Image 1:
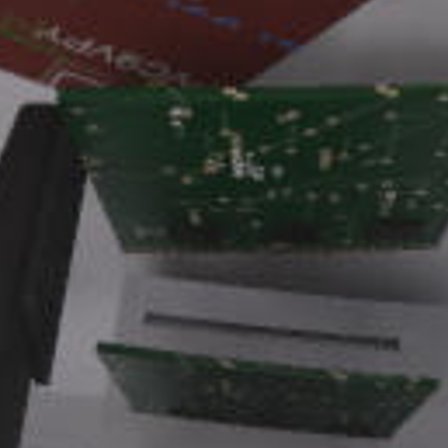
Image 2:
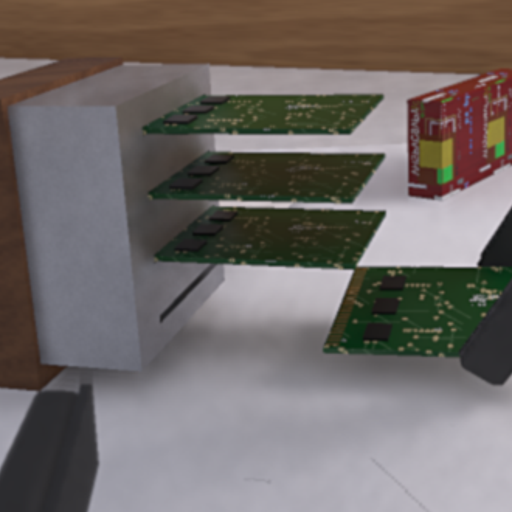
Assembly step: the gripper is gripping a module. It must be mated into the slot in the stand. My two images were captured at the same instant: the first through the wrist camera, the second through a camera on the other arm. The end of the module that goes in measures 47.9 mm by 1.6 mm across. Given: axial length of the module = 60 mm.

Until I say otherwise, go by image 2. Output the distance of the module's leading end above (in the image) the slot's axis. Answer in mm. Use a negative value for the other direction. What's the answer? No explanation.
-3.1

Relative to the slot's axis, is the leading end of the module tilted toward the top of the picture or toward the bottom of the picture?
down

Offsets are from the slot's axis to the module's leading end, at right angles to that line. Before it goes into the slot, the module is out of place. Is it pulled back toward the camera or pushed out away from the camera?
Pushed out

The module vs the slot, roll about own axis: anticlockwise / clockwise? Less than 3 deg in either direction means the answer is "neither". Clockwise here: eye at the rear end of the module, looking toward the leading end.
anticlockwise
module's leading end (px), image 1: (279, 249)
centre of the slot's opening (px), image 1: (271, 333)
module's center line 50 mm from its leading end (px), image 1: (287, 129)
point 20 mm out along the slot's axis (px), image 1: (274, 308)
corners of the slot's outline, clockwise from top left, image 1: (145, 312), (399, 339), (398, 351), (144, 324)
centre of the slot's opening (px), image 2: (191, 287)
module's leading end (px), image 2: (340, 306)
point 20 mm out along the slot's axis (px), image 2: (256, 291)
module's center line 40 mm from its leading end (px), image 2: (484, 309)
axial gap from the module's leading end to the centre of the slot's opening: 44.6 mm
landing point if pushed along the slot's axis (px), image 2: (192, 298)
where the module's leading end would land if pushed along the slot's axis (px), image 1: (272, 316)

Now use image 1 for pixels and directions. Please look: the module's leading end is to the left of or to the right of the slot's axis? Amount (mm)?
right, 0.2 mm
